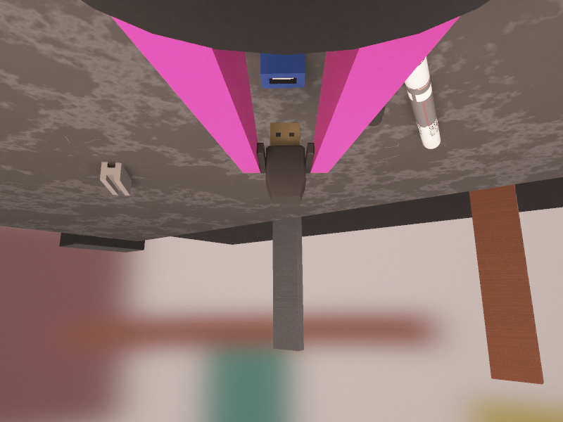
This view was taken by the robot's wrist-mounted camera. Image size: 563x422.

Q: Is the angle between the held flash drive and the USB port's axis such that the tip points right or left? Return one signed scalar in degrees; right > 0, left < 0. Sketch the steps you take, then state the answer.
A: Tip at (284, 125)
30 mm back along its center line: (286, 193)
If it were straight, that would be at (285, 197)
The difference has a component of 0.6 px right
At about 2.62 px/mm, that's 0.6 / 2.62 = 0.2 mm
Its tail end leans asin(0.2 / 30) = 0° that way
Answer: 0

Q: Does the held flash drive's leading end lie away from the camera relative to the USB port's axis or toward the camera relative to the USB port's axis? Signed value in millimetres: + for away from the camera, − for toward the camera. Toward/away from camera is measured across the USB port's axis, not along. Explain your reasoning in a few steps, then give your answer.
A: Tip at (284, 125), USB port at (282, 80)
Gap along the axis ≈ 27.1 mm
Pushed straight in, it lands at (284, 65)
Its miss has a component of 15.3 px toward the camera
Scale that way ≈ 1.29 px/mm
Offset = 15.3 / 1.29 = 11.9 mm
Answer: -11.9

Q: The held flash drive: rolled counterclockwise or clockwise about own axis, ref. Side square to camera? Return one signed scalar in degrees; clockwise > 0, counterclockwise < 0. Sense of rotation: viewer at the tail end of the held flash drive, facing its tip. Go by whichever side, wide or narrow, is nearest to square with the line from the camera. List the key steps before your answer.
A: Across its tip, its midline runs from (270, 125) to (299, 125)
Square to the camera, that would run from (270, 125) to (299, 125)
So it's rolled about 0°
Answer: 0

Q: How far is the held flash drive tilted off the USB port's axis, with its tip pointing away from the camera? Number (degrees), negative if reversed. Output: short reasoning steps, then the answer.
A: If it were straight, the held flash drive would be seen about 65° from end-on
It's seen about 57° from end-on
Its tail end leans 65 - 57 = 8° toward the camera, so its tip points away from the camera
Answer: 8

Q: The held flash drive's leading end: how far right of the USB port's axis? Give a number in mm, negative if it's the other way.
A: 0.7

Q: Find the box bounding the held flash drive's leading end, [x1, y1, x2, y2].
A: [269, 122, 299, 128]

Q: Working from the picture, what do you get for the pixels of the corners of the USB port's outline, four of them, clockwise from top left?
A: (269, 78), (296, 77), (296, 83), (269, 84)

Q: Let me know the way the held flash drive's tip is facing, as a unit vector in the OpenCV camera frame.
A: [-0.02, -0.93, 0.37]

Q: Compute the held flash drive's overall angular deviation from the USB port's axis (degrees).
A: 9°
